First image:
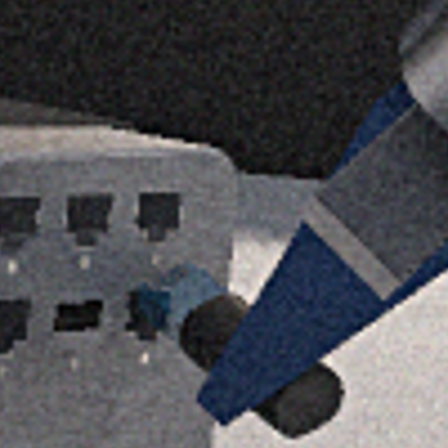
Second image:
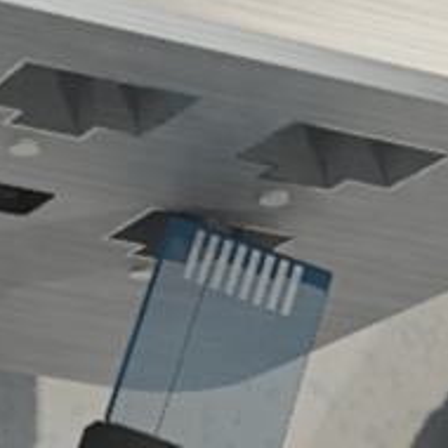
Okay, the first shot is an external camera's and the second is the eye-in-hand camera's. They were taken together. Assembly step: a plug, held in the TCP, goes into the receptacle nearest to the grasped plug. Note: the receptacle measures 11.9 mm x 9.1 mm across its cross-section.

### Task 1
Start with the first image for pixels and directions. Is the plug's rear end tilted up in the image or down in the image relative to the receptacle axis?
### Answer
Down

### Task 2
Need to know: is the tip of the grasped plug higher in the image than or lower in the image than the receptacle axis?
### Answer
Higher

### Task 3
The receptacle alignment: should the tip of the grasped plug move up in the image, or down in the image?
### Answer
Down

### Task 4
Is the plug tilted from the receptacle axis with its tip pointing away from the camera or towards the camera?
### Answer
Away

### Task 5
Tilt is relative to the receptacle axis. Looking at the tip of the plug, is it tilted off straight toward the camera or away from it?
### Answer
Away

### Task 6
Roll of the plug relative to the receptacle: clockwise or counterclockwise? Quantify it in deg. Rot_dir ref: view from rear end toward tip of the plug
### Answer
Counterclockwise, 30°

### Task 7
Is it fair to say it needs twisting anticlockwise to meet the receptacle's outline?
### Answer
No

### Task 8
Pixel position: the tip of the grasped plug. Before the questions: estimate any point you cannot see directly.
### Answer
(165, 287)

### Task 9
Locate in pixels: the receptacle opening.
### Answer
(148, 311)

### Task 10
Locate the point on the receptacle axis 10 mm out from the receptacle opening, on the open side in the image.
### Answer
(192, 321)

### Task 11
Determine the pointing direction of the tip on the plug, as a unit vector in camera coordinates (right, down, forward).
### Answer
[-0.41, -0.37, 0.83]

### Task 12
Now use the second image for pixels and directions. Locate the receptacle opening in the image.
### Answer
(200, 237)

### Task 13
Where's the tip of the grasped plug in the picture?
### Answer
(250, 253)

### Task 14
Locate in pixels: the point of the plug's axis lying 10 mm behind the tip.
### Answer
(207, 388)

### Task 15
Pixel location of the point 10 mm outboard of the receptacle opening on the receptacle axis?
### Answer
(208, 374)

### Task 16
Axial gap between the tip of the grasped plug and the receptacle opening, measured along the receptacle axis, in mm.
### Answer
2.4 mm

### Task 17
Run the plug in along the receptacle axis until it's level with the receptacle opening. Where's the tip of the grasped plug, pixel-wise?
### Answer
(247, 220)

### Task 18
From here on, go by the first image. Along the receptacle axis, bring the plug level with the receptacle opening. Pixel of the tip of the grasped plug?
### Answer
(154, 285)
